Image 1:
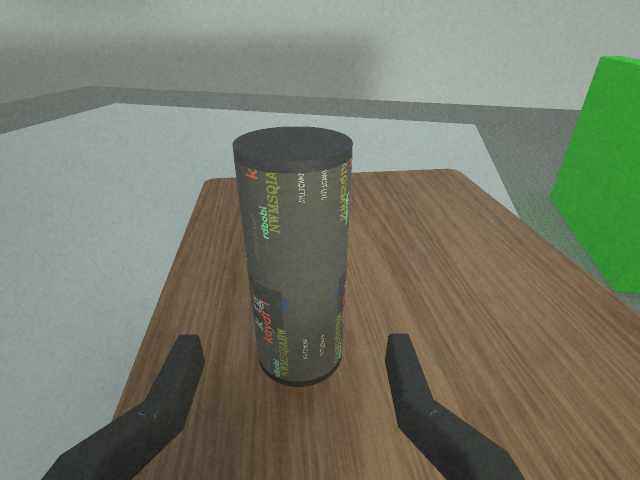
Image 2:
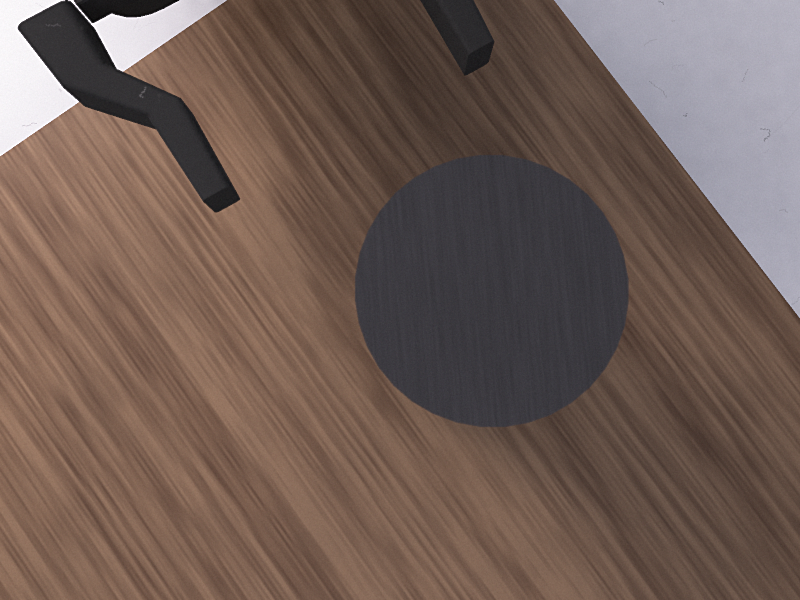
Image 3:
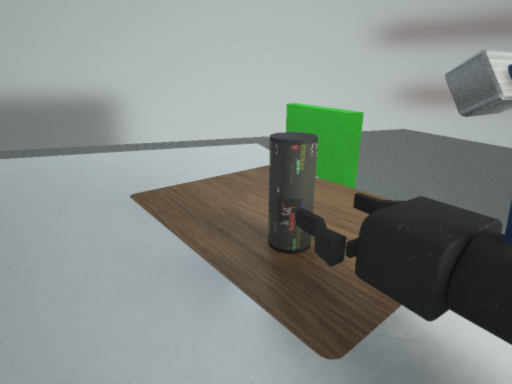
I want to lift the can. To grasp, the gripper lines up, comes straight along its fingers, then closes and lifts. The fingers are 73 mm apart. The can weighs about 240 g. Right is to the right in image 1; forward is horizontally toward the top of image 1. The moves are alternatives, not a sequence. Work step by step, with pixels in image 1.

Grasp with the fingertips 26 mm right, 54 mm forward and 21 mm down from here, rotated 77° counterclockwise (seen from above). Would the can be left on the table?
Open fingertips: [337, 350] and [357, 263]
Their height above the table: 47 mm
Way in: clear.
Between the pads: nothing. They close 2 mm short of it.
Answer: Yes.

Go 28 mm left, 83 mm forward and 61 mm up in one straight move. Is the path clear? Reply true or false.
Path of the gripper's tip: [294, 349] to [244, 136]
Height above the table: 68 mm to 130 mm
After 61 mm, a finger hits the can at [344, 202].
Answer: false
